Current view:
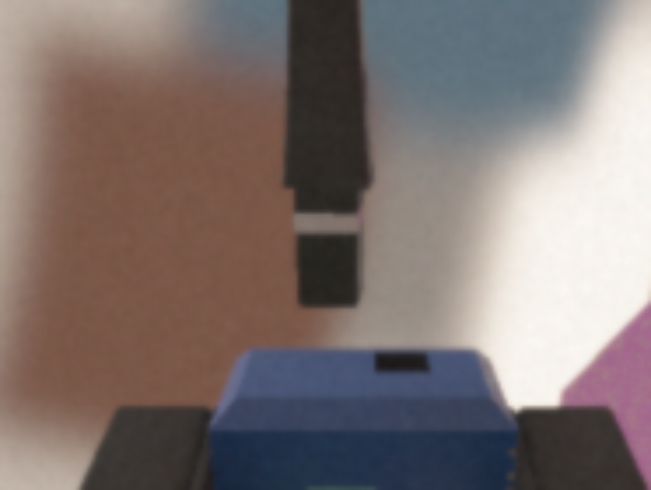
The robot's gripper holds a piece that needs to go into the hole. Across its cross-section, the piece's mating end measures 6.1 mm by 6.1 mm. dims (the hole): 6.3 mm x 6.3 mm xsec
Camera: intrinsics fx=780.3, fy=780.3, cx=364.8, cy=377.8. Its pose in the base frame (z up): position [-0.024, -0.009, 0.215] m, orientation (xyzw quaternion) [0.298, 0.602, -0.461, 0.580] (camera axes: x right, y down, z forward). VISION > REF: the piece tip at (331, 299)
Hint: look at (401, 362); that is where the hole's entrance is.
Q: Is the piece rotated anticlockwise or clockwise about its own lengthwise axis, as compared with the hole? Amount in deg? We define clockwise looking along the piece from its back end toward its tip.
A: Unclear from this view: somewhere between 29° clockwise and 0°. A closer look or another angle would help.

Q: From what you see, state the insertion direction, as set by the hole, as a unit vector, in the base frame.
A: [0.99, 0.00, -0.15]

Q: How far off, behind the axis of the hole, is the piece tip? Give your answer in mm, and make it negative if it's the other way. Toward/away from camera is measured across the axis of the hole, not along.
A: -5.6

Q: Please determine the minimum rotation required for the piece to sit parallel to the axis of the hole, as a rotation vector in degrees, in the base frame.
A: [0, 0, 0]

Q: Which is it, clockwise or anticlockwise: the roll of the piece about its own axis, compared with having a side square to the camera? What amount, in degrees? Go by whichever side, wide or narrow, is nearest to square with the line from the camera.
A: Unclear from this view: probably between 21° clockwise and 7° anticlockwise. A closer look or another angle would help.

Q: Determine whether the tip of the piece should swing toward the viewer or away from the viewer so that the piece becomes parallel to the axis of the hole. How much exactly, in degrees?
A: 0°

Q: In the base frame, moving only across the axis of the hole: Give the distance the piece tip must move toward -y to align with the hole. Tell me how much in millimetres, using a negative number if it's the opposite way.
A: +6.9

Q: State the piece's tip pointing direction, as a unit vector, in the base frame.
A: [0.99, 0.00, -0.15]

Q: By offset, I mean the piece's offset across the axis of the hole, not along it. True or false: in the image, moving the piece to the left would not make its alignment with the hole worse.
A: False

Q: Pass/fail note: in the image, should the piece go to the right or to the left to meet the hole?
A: To the right

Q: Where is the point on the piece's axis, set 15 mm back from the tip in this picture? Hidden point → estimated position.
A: (329, 151)

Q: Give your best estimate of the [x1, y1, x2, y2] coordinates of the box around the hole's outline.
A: [374, 351, 431, 372]

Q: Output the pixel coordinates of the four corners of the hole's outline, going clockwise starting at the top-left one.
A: (374, 351), (427, 351), (431, 372), (374, 372)

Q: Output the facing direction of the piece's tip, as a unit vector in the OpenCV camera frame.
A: [0.00, 0.92, 0.40]

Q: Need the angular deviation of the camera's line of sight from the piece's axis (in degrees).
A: 72°

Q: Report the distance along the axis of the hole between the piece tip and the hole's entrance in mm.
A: 9.5 mm

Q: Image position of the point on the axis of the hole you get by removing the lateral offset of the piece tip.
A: (403, 283)

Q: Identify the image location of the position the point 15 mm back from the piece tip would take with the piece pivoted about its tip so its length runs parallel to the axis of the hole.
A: (329, 151)

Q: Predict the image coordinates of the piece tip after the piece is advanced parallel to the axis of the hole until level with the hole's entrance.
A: (333, 381)

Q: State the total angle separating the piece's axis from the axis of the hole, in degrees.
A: 0°
